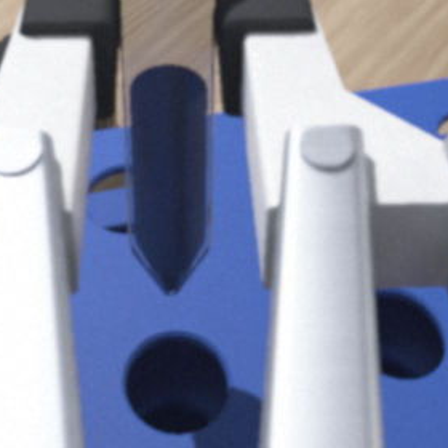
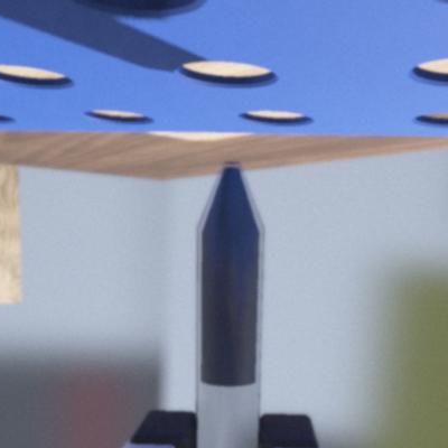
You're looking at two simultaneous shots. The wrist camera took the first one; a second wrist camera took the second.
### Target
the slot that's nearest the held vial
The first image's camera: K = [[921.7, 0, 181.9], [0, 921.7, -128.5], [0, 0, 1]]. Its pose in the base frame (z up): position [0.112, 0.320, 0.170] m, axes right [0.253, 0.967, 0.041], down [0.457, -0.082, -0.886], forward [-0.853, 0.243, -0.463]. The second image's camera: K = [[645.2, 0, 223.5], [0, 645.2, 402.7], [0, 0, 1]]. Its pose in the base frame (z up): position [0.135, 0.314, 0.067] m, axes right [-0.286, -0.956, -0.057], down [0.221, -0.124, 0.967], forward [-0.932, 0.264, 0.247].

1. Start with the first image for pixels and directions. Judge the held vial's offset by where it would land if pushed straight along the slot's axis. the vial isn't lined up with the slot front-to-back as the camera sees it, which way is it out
back, away from the camera

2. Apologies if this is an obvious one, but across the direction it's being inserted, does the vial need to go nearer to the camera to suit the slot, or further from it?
nearer

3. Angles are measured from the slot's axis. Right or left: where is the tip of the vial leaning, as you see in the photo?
right

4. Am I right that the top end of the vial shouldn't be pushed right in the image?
No

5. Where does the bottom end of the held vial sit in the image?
(170, 287)

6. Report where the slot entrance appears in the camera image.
(177, 380)

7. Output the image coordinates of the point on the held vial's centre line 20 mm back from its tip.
(169, 187)

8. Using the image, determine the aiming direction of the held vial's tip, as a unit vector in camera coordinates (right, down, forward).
[0.00, 0.88, 0.47]

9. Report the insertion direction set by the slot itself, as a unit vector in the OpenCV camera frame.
[-0.04, 0.89, 0.46]

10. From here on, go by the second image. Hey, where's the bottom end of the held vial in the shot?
(231, 162)

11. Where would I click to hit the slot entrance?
(226, 76)

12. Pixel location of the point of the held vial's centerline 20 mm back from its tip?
(229, 285)

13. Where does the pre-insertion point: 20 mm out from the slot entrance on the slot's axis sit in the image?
(218, 213)

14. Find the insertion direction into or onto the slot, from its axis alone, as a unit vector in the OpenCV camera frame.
[0.06, -0.97, -0.25]

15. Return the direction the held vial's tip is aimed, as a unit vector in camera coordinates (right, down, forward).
[0.01, -0.97, -0.24]

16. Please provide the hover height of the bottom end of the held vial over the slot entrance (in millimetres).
12

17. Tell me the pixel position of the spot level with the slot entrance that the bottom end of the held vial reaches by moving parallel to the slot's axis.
(236, 86)

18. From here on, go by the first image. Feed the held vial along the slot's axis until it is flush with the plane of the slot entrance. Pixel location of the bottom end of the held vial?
(168, 339)
